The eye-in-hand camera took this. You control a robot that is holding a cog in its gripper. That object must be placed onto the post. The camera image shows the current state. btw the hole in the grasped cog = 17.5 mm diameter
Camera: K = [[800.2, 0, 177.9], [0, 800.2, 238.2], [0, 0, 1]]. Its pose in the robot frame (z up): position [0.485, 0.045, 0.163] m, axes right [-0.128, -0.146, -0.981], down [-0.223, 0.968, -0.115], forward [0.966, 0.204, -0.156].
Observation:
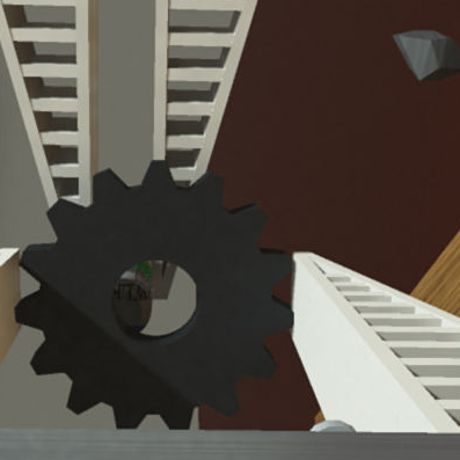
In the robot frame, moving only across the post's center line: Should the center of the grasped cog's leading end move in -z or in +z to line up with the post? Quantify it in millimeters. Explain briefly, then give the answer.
Move right ≈ -7.0 mm, along [-0.13, 0.02, -0.99]
Move away from the camera ≈ 6.0 mm, along [0.00, 1.00, 0.02]
z: -7.0 × -0.99 + 6.0 × 0.02 = 7.0 mm
Answer: +z, 7.0 mm
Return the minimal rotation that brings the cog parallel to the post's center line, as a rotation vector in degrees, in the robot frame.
[0, 1, -3]
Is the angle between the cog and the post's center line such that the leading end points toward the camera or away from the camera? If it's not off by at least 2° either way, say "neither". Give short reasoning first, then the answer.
Leading end at (155, 294)
10 mm back along its center line: (155, 306)
If it were straight, that would be at (154, 308)
The difference has a component of 2.7 px toward the camera
At about 4.93 px/mm, that's 2.7 / 4.93 = 0.5 mm
Its tail end leans asin(0.5 / 10) = 3° that way, so its leading end points away from the camera
Answer: Away
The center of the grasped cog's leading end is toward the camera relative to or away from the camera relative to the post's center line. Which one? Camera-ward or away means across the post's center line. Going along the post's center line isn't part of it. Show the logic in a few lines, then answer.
Leading end at (155, 294), post at (119, 311)
Gap along the axis ≈ 3.6 mm
Pushed straight on, it lands at (156, 289)
Its miss has a component of 27.2 px toward the camera
Scale that way ≈ 4.53 px/mm
Offset = 27.2 / 4.53 = 6.0 mm
Answer: Toward
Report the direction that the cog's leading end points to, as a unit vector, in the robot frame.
[0.99, 0.05, -0.11]
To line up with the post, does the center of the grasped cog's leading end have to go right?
No
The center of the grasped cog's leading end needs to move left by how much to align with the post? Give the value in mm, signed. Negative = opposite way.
+7.0
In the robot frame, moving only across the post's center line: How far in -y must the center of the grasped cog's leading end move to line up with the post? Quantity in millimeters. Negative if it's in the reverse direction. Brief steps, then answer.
Move right ≈ -7.0 mm, along [-0.13, 0.02, -0.99]
Move away from the camera ≈ 6.0 mm, along [0.00, 1.00, 0.02]
y: -7.0 × 0.02 + 6.0 × 1.0 = 5.9 mm
Answer: -5.9
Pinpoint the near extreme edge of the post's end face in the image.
(122, 290)
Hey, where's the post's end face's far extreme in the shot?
(116, 332)
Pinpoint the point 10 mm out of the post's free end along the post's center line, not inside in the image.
(116, 326)
